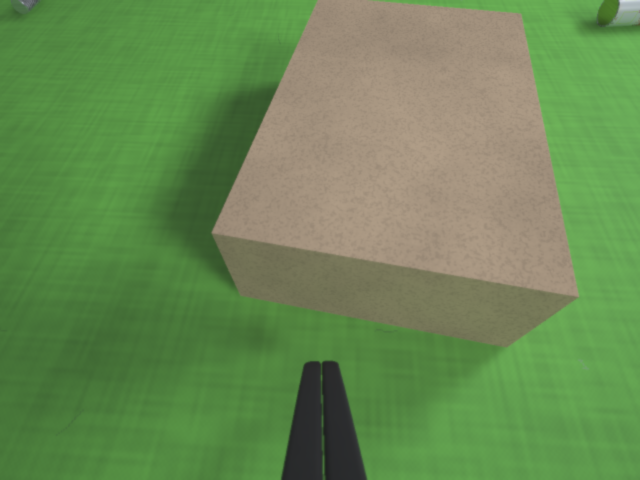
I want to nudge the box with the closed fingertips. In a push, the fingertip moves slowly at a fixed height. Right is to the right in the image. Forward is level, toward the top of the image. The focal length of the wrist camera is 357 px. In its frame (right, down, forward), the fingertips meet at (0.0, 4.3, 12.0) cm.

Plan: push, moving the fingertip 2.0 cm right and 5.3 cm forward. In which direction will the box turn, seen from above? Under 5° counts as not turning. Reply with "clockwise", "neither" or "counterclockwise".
neither

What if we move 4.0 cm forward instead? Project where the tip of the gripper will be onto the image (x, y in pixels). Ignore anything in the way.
(321, 262)

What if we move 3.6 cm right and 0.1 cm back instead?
(429, 368)
